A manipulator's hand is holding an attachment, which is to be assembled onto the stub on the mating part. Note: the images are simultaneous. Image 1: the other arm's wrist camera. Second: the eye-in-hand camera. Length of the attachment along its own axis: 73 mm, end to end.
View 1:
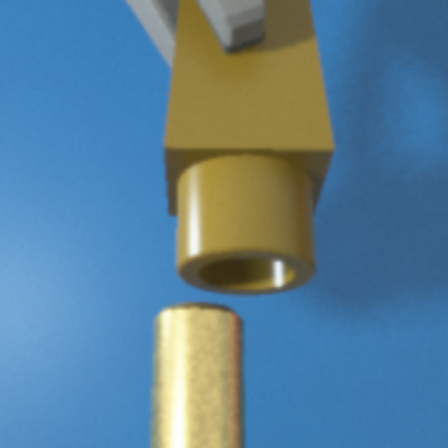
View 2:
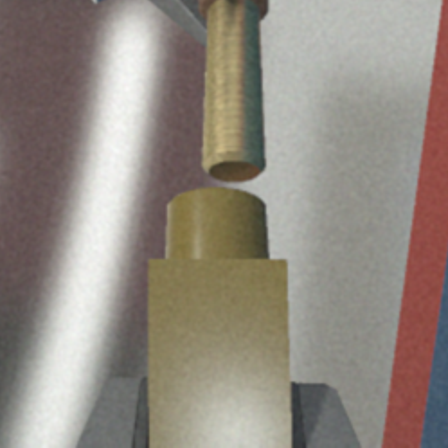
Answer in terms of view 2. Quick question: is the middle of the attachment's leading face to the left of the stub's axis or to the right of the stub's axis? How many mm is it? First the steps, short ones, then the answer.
Leading end at x=216, y=206, stub at x=234, y=172
Gap along the axis ≈ 3.6 mm
Pushed straight on, it lands at x=217, y=185
Its miss has a component of 16.8 px left
Scale that way ≈ 6.25 px/mm
Offset = 16.8 / 6.25 = 2.7 mm
Answer: left, 2.7 mm
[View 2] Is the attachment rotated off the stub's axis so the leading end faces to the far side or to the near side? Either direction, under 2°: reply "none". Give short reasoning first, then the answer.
If it were straight, the attachment would be seen about 68° from end-on
It's seen about 68° from end-on
Its back end leans 68 - 68 = 0°
Answer: none
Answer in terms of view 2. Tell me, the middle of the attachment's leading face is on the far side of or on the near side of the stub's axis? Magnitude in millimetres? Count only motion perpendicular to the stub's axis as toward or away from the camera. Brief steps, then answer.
View 2: leading end at x=216, y=206, stub at x=234, y=172
View 1: leading end at x=245, y=274, stub at x=199, y=311
Let g be the gap along the axis, d the offset away from view 2's camera, and s the offset to the right in view 2
s ≈ -2.7 mm
In view 2 it looks 5.4 mm out along the axis: 0.91 g + 0.42 d + 0.01 s = 5.4
In view 1 it looks 5.2 mm across the axis (right is positive): 1.0 d - 0.01 s = 5.2
Solving: g = 3.6 mm, d = 5.2 mm
Answer: far side, 5.2 mm
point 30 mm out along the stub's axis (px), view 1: x=201, y=83
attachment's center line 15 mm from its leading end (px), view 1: x=243, y=155
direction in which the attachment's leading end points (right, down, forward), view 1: [-0.03, 0.87, -0.50]
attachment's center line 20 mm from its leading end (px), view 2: x=218, y=348
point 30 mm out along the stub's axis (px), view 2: x=234, y=400
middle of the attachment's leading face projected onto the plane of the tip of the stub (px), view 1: x=246, y=306
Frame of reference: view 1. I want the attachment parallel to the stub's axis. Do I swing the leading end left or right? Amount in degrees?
0°
